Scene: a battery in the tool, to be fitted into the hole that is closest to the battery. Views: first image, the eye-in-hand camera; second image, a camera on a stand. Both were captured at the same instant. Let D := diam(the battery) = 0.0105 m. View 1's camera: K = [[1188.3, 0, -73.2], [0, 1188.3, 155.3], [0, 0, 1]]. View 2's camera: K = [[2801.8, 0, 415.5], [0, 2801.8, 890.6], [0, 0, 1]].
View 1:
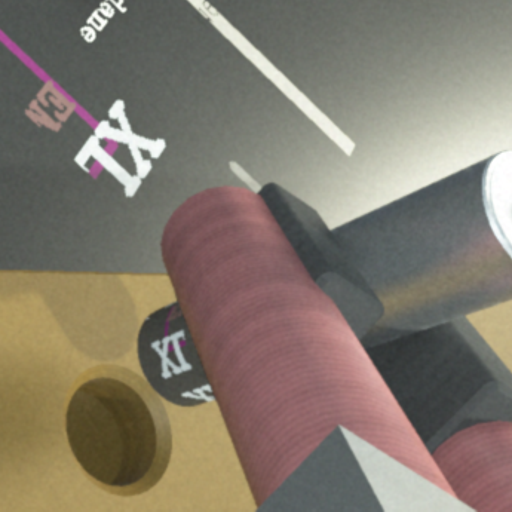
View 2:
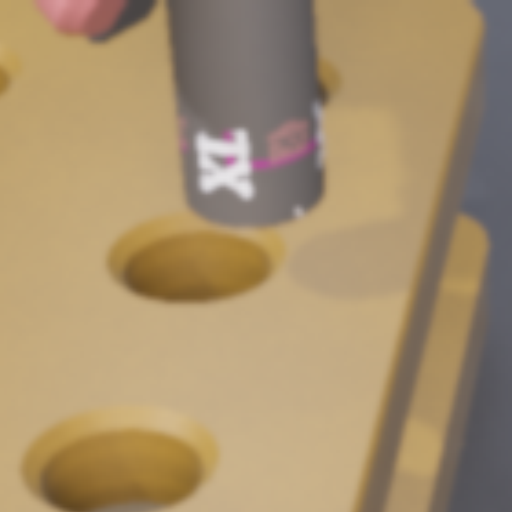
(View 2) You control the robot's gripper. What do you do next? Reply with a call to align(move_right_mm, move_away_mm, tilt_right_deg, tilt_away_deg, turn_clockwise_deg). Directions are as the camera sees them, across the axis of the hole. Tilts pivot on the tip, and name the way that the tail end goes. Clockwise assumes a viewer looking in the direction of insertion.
align(-4.8, 4.8, 0, 0, 0)

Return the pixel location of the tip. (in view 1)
[176, 357]

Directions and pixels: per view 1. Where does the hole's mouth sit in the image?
[118, 428]

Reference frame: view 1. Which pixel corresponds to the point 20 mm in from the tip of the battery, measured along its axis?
[311, 303]

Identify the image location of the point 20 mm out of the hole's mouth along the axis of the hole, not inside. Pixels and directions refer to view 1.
[241, 386]

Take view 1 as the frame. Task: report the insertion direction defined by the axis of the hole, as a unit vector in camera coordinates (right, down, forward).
[-0.44, 0.38, 0.82]

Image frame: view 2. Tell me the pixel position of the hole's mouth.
[196, 255]

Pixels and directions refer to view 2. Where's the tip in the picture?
[255, 196]

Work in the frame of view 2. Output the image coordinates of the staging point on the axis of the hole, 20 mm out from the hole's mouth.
[172, 10]

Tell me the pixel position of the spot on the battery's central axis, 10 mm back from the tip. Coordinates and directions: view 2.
[245, 70]

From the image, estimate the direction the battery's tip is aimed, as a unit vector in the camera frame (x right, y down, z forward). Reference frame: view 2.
[0.03, 0.73, 0.68]

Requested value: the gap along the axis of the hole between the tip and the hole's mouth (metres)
0.007

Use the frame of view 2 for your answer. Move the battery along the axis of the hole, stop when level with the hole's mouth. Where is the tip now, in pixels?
[262, 283]

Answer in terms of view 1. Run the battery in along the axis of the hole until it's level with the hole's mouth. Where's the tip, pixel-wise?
[135, 373]

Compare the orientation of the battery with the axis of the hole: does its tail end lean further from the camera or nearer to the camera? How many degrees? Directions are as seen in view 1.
0 deg
